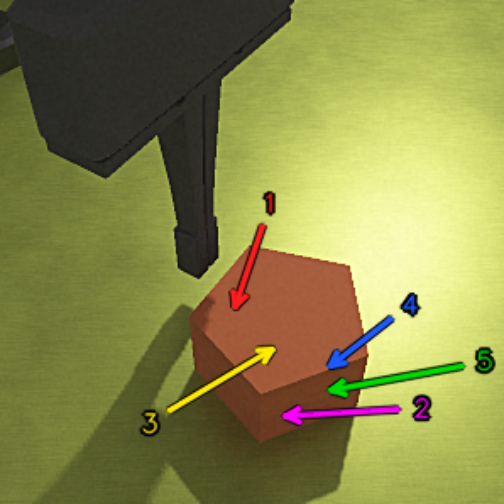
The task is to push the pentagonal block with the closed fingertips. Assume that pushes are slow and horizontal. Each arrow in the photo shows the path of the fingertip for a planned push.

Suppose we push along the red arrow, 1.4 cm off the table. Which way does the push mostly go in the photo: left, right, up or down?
down

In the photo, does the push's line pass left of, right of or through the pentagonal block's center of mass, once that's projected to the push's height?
Left of it

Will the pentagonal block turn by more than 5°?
Yes.
